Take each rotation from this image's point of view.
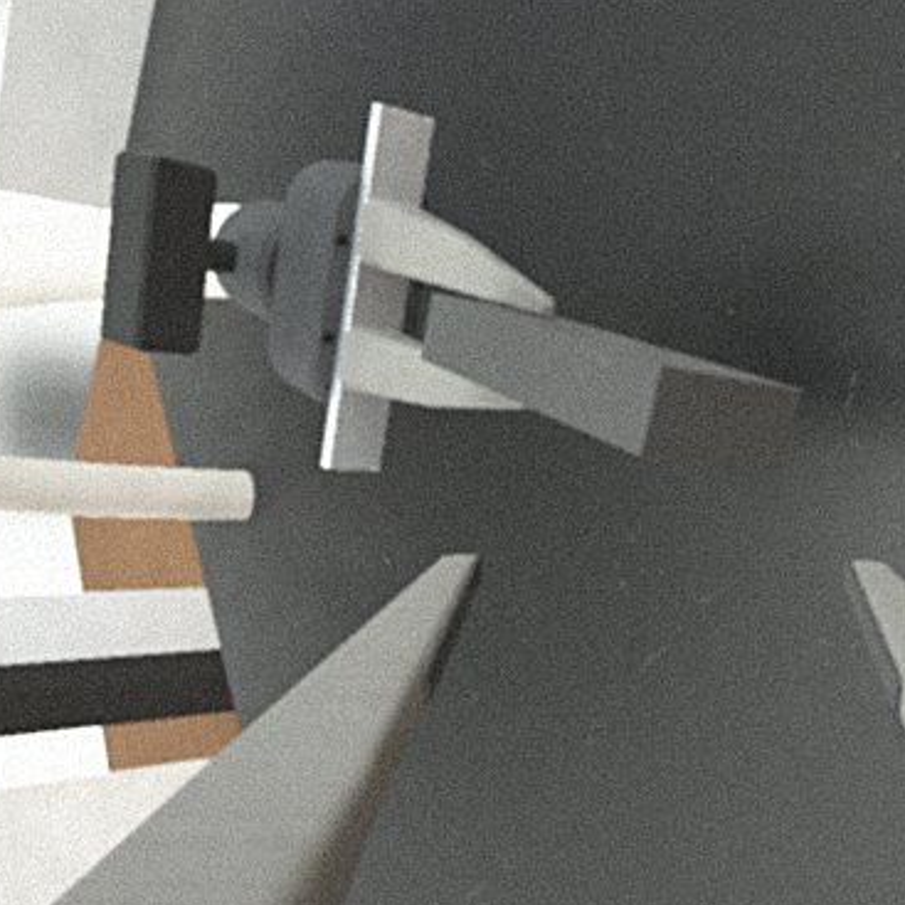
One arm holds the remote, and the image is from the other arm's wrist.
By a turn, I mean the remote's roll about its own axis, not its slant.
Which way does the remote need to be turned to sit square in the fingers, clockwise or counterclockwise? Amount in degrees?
Counterclockwise, 2°
